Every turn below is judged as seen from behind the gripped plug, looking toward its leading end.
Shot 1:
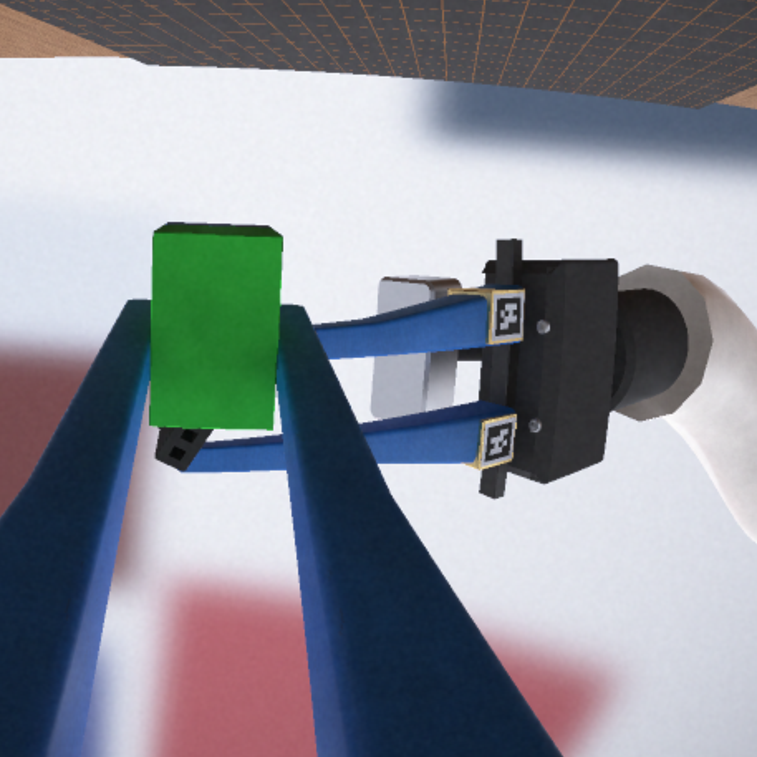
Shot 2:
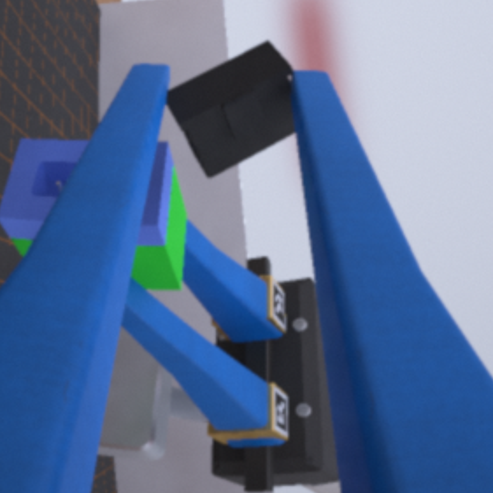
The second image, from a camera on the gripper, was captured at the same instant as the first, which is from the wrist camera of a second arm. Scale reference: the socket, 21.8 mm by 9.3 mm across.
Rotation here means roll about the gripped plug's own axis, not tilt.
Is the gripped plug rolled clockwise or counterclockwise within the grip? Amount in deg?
27 degrees counterclockwise
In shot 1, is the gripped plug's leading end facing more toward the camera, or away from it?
toward
